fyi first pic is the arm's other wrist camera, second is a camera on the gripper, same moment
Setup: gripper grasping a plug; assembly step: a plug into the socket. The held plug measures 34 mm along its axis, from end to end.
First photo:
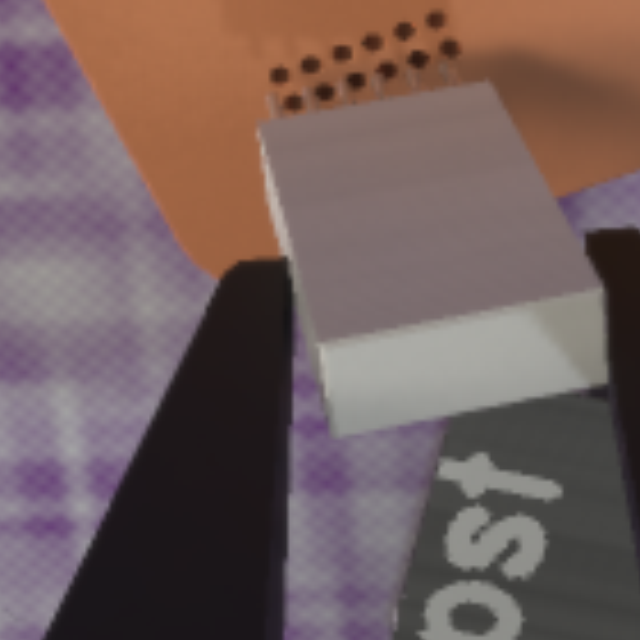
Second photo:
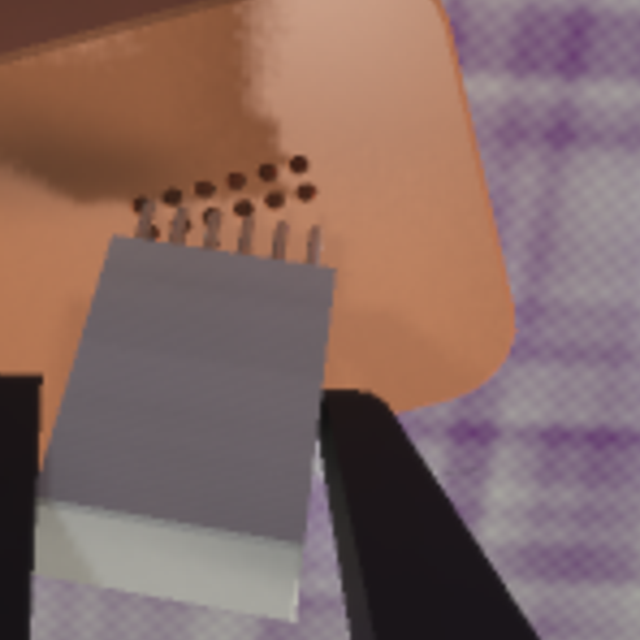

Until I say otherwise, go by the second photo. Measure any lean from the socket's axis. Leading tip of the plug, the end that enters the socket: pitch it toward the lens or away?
Away
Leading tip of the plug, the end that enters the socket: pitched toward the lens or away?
Toward the lens
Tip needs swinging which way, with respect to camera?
Away from the camera.
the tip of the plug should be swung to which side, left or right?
left
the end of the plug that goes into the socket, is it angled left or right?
right
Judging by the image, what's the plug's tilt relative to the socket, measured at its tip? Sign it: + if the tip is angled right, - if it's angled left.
15°
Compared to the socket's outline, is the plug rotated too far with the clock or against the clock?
with
